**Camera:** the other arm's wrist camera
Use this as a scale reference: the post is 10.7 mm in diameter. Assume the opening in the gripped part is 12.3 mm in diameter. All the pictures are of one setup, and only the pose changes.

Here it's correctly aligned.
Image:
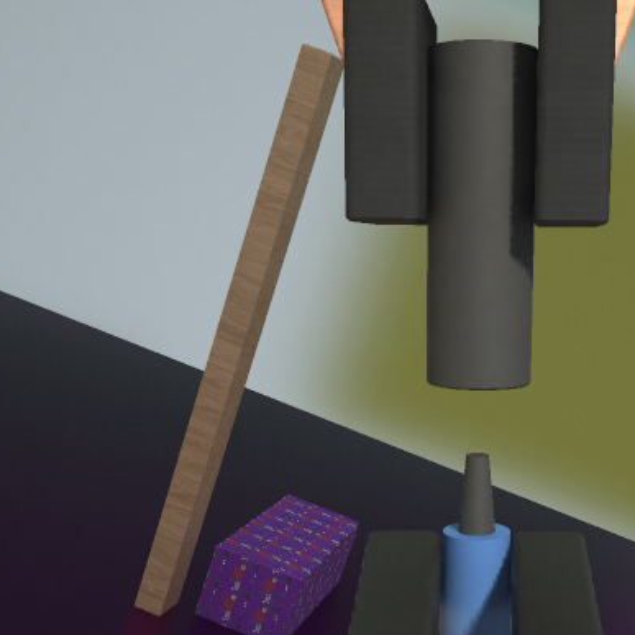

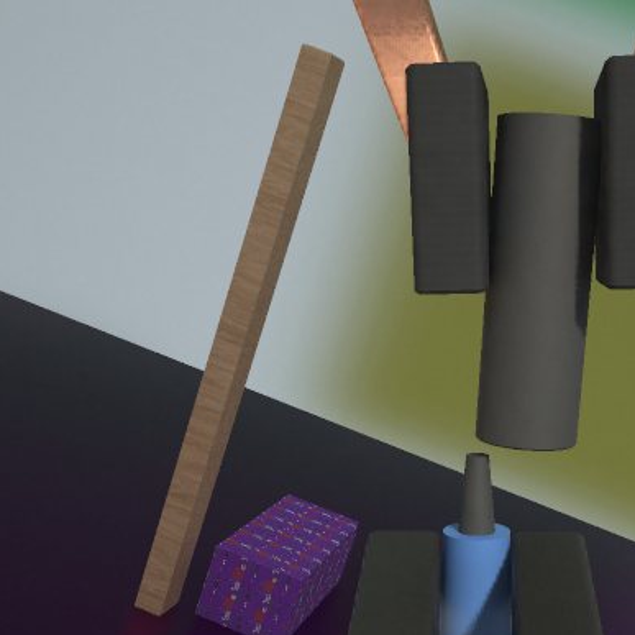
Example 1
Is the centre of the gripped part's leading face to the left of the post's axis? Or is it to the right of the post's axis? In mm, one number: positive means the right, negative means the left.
+6.7
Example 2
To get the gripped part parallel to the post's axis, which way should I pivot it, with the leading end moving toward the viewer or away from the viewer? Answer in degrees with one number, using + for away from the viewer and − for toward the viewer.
0
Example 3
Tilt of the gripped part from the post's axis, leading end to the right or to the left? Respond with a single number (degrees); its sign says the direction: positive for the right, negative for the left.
-3
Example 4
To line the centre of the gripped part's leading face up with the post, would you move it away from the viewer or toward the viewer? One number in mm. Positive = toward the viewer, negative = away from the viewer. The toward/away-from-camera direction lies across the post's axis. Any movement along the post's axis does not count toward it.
+1.9
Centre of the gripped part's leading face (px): [525, 440]
